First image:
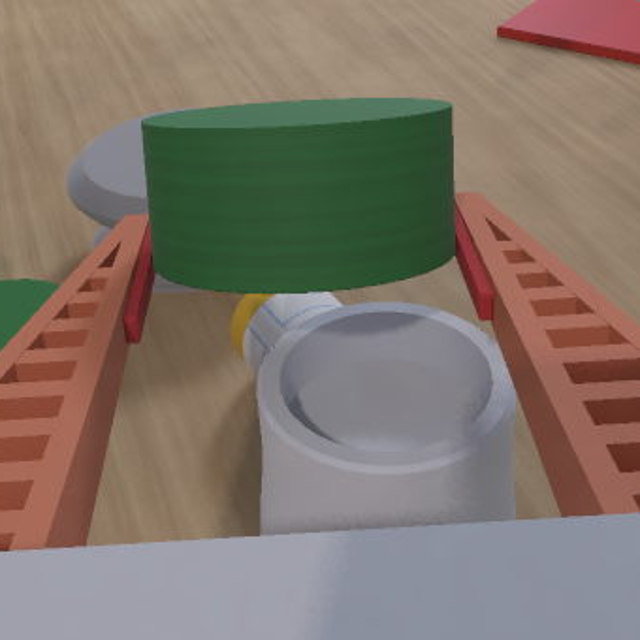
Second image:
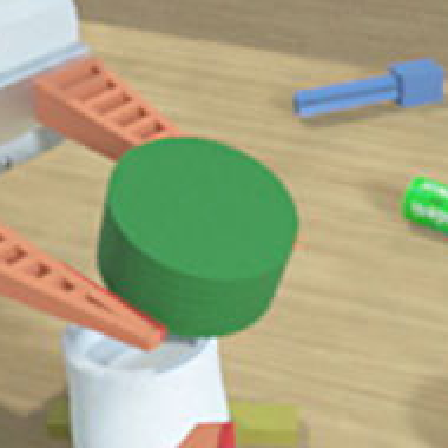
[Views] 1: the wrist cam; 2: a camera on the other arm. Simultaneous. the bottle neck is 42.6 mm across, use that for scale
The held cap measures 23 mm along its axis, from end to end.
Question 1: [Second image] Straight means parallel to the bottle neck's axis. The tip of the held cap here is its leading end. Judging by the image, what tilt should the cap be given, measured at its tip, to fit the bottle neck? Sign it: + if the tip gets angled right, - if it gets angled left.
14°
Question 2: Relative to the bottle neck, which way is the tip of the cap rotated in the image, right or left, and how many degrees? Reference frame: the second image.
Left, 14 degrees
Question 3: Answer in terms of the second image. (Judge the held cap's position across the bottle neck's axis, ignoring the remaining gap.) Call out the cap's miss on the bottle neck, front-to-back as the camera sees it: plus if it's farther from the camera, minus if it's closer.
+1.5 mm
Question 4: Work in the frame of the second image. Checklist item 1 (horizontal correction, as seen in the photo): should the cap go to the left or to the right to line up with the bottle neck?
Left
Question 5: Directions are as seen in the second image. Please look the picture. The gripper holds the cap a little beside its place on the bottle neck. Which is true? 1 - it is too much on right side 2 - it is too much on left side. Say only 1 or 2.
1
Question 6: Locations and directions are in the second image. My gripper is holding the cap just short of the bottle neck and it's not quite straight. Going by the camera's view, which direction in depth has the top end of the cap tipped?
Toward the camera
